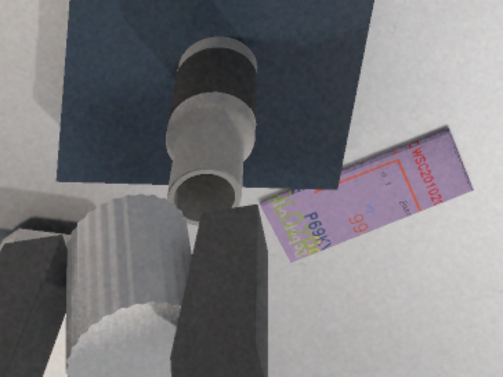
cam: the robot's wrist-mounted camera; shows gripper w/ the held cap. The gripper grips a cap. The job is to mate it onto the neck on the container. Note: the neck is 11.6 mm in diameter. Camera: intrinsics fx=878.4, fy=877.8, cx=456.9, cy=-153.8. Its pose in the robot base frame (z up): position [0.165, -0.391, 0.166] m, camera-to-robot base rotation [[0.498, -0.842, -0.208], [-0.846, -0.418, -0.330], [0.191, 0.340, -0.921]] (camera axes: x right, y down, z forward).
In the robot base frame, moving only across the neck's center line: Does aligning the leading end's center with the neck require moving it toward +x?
Yes

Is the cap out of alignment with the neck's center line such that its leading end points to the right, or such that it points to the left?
Left

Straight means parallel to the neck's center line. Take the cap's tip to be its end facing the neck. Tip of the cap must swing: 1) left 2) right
2

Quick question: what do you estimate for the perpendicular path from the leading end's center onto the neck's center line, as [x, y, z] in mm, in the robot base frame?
[4.0, -9.5, 0.0]

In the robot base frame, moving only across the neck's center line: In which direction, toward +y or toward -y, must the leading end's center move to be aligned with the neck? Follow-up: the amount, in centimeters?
-y, 0.95 cm

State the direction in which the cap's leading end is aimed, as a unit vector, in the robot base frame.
[-0.08, 0.18, -0.98]

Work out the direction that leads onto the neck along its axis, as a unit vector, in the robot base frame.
[0.00, 0.00, -1.00]
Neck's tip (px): (204, 198)
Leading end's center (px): (128, 241)
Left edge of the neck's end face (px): (167, 196)
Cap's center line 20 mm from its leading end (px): (137, 353)
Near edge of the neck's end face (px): (209, 168)
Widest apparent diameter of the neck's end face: 75 px
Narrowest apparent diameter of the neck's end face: 58 px
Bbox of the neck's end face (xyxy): [166, 168, 241, 226]
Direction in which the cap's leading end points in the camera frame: [-0.38, -0.34, 0.86]
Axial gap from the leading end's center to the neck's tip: 0.86 cm
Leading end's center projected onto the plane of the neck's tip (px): (136, 200)
